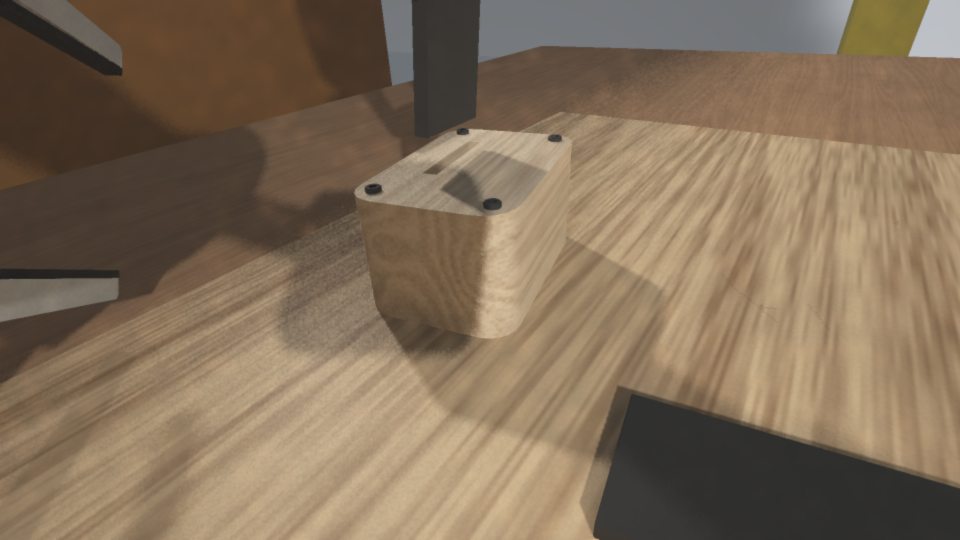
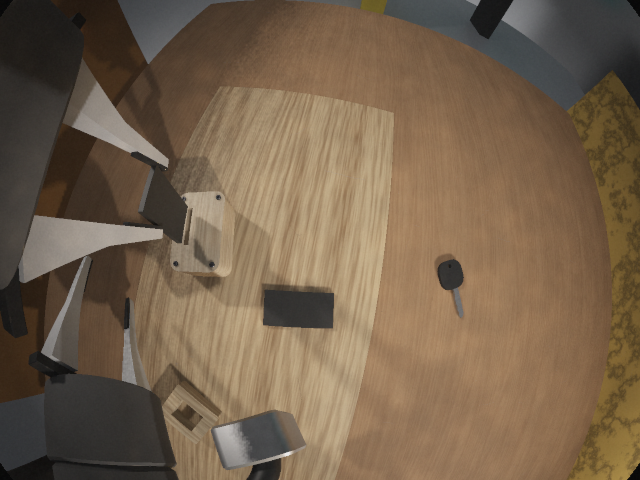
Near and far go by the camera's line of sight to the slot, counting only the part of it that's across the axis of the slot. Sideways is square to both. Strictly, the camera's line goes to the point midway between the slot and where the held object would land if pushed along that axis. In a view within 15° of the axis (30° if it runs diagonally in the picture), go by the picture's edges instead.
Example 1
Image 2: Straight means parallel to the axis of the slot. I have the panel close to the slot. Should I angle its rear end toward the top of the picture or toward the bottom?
Bottom
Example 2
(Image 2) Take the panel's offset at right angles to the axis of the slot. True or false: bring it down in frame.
False
